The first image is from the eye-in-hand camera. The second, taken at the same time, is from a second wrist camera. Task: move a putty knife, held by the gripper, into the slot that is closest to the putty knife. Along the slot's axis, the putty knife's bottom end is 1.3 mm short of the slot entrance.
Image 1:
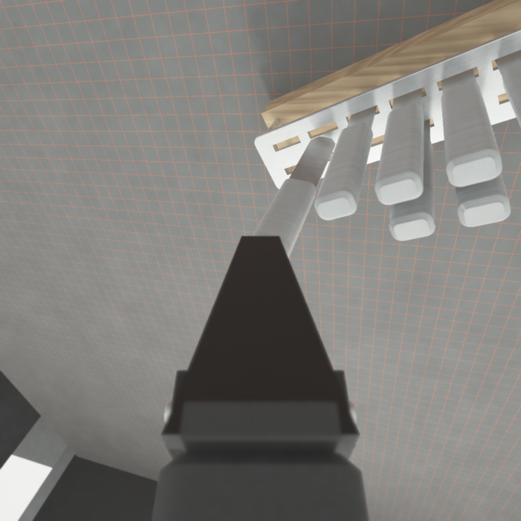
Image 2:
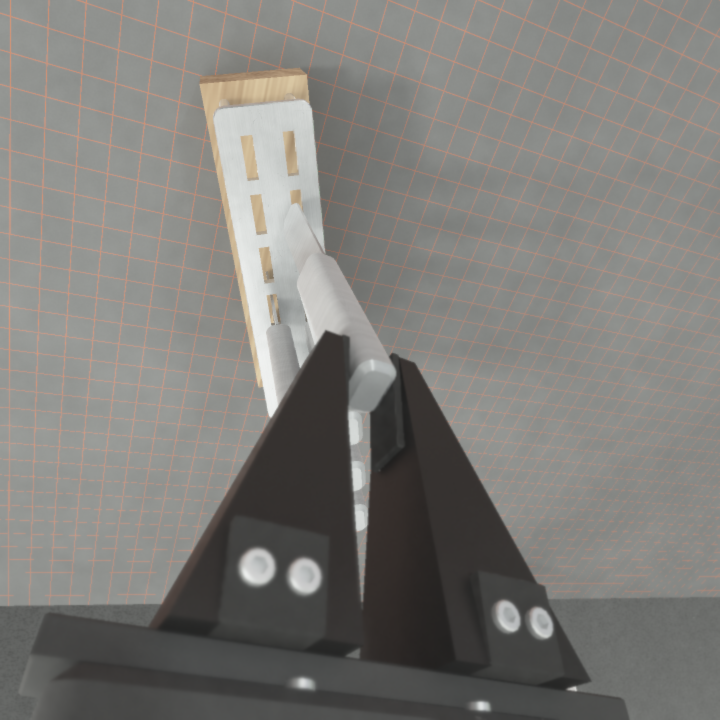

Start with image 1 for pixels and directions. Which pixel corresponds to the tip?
(325, 137)
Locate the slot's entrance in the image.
(322, 130)
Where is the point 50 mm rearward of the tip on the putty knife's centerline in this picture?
(307, 173)
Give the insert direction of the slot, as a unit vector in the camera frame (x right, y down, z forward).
[0.30, -0.63, 0.71]
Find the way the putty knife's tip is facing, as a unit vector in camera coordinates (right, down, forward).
[0.31, -0.61, 0.73]
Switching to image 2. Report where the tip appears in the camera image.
(288, 213)
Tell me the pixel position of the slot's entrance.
(297, 210)
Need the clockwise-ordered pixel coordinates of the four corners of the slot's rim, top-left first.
(289, 190), (300, 189), (305, 228), (294, 230)
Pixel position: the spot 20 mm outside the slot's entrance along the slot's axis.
(303, 225)
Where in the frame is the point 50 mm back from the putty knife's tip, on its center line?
(307, 254)
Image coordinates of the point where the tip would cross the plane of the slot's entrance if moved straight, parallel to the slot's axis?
(287, 212)
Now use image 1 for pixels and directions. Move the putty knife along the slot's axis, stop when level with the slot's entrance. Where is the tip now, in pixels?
(325, 136)
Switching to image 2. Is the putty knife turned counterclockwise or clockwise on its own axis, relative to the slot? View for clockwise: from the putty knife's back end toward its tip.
Clockwise
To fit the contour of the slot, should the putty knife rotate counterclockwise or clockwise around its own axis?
Counterclockwise
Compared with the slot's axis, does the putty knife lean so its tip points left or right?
Left
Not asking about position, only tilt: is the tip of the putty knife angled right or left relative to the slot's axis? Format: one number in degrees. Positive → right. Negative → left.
-2
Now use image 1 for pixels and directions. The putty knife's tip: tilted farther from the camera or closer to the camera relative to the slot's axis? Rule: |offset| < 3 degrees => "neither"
neither
